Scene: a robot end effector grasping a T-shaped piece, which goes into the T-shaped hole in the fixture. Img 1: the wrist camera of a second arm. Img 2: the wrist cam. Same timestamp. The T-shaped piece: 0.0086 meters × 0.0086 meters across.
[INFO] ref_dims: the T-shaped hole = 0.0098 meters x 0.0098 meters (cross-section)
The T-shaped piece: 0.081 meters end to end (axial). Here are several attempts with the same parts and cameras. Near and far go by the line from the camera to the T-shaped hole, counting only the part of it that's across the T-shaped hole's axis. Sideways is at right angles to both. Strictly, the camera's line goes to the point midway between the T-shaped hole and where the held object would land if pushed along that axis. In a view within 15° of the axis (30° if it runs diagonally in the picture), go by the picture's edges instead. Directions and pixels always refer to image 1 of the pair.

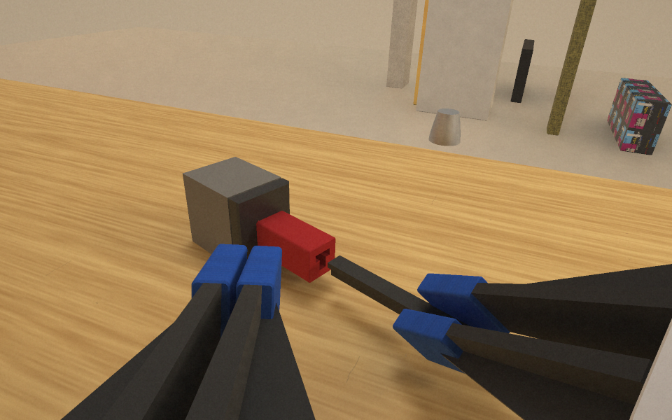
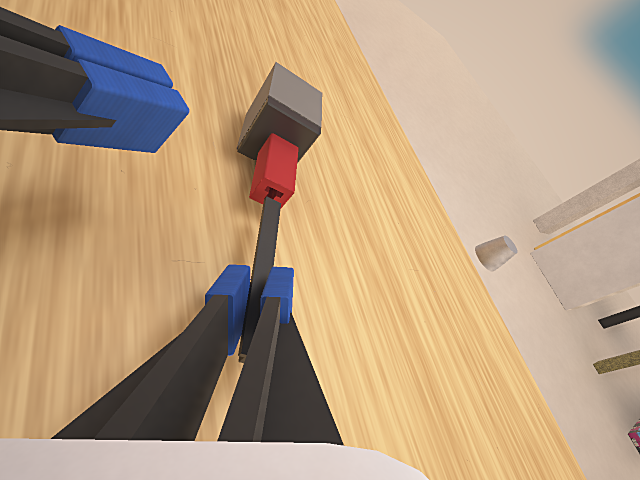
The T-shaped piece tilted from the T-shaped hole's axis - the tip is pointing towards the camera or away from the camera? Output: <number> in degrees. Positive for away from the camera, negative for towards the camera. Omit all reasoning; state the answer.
0

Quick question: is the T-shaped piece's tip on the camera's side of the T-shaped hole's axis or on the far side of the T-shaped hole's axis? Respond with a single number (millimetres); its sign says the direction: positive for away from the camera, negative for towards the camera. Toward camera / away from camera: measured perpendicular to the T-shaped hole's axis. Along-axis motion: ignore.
-0.2

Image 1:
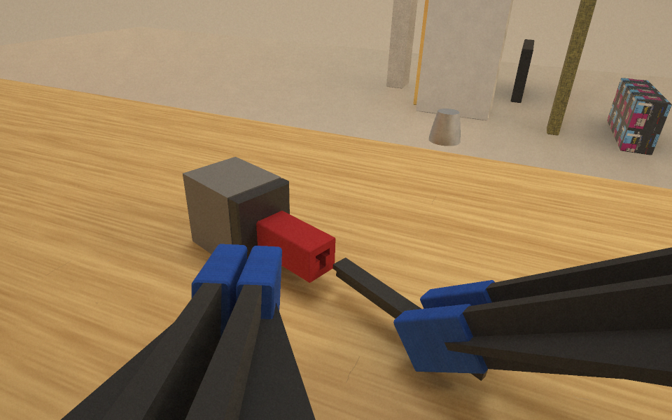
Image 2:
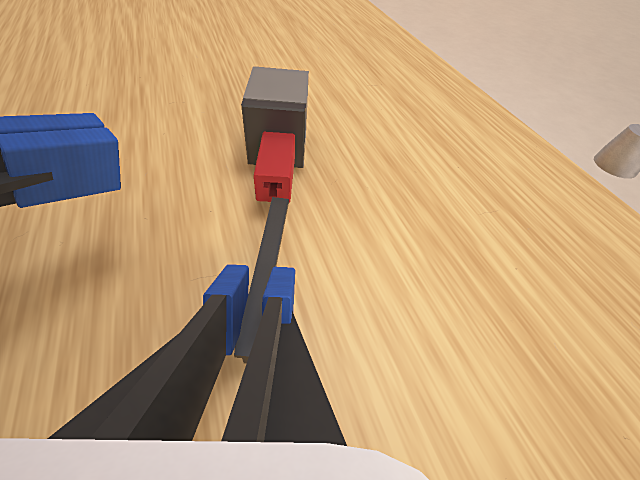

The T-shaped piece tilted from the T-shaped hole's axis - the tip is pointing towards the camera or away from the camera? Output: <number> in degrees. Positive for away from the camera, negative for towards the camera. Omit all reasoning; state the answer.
1

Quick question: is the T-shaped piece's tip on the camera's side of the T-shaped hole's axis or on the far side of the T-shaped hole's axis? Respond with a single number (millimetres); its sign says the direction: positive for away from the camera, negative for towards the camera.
6.0

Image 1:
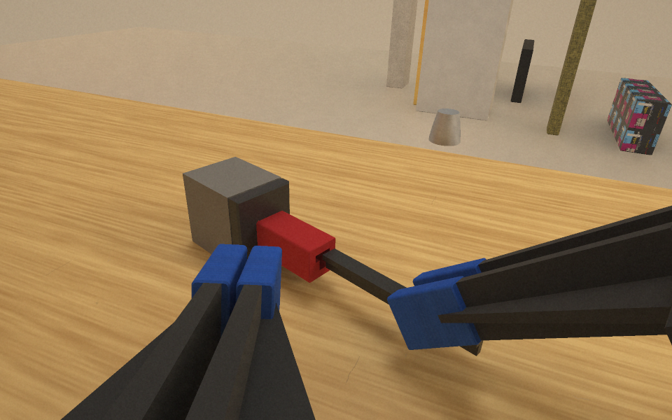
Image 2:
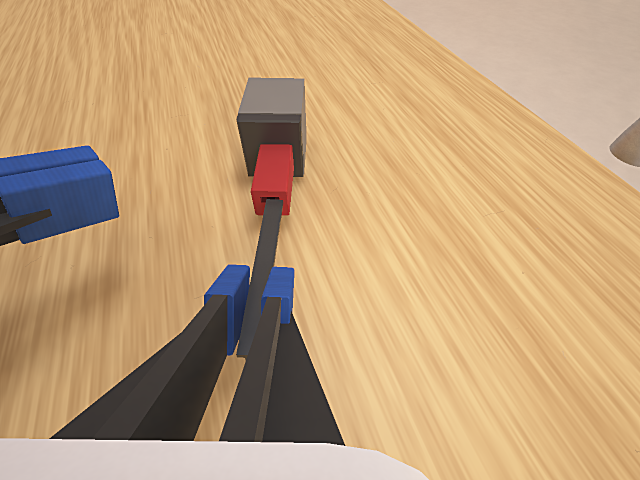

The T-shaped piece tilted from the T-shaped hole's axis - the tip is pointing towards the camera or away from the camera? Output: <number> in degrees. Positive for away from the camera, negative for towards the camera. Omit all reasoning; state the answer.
1

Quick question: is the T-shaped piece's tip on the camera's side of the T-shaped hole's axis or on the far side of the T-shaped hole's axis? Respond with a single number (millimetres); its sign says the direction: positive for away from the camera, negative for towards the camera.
1.8

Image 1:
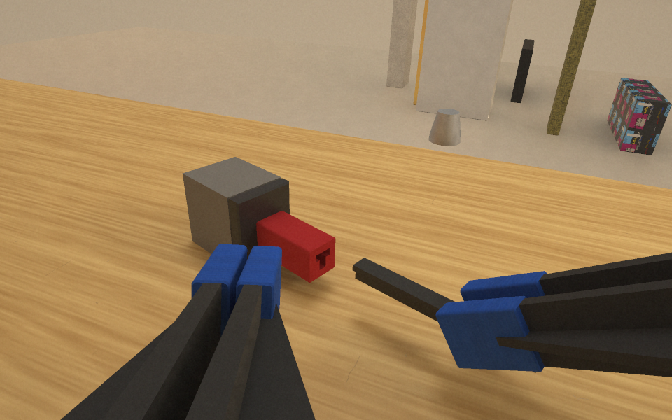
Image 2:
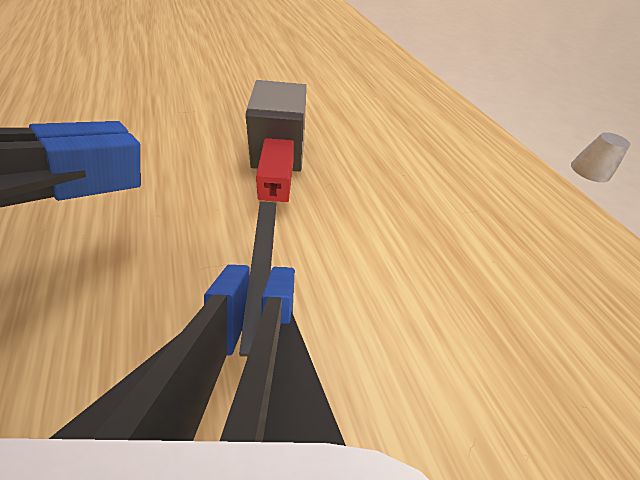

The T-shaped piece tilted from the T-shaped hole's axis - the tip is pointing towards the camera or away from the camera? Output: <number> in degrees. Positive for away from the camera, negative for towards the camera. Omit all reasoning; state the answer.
-2

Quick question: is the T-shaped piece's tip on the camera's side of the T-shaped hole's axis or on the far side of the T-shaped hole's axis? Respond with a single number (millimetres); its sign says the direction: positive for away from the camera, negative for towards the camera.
-3.9

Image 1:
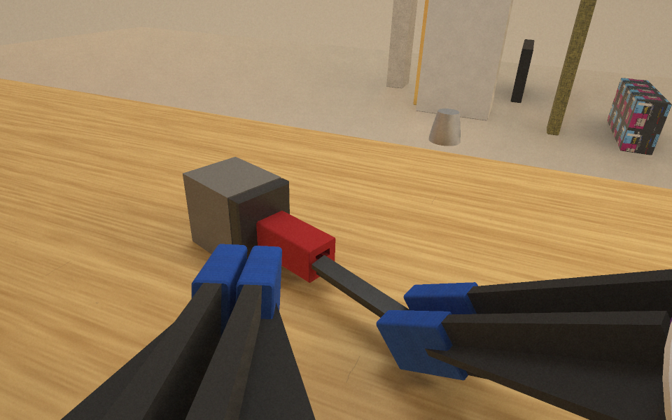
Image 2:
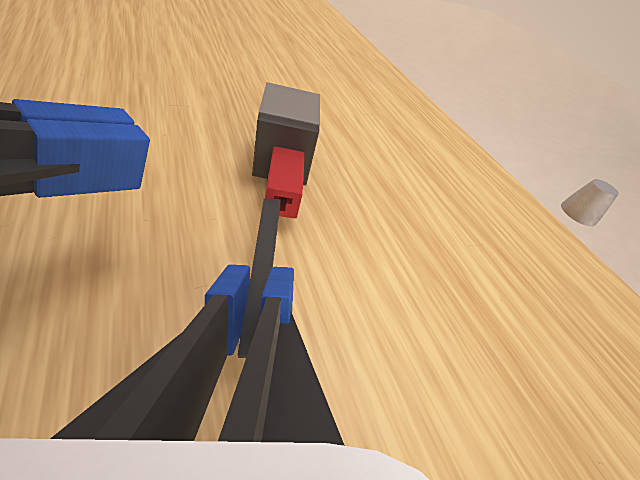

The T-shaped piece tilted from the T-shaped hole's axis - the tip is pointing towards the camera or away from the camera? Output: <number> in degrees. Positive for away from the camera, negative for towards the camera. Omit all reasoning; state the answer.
-3

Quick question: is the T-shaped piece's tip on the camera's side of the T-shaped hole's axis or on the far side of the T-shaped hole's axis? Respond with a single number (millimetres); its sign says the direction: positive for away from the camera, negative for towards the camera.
-3.5

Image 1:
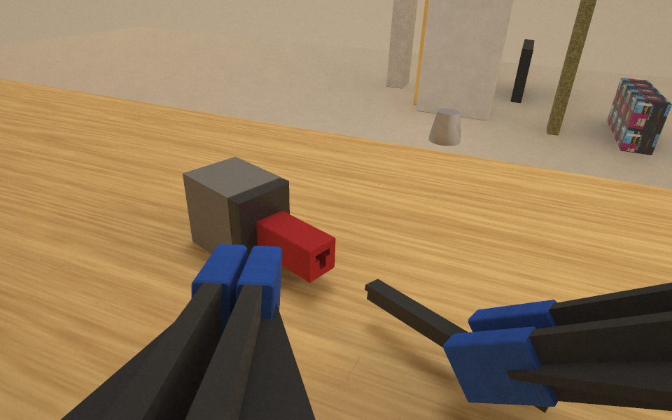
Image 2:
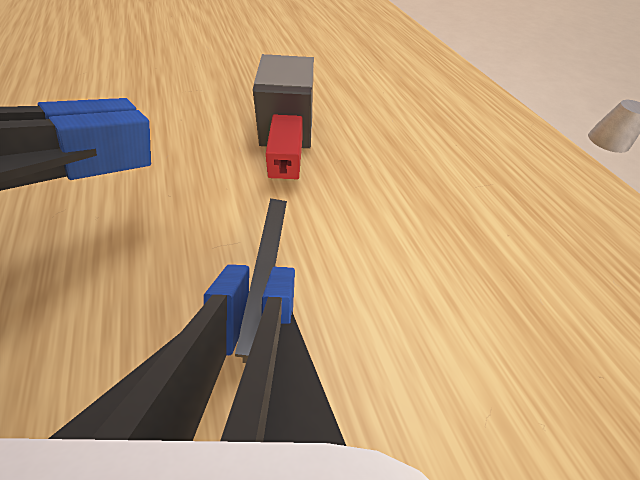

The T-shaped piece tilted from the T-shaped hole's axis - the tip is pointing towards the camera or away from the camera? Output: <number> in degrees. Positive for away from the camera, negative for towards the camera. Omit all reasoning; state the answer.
2

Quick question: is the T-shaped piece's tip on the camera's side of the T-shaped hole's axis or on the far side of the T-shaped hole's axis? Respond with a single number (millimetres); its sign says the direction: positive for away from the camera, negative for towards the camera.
0.8
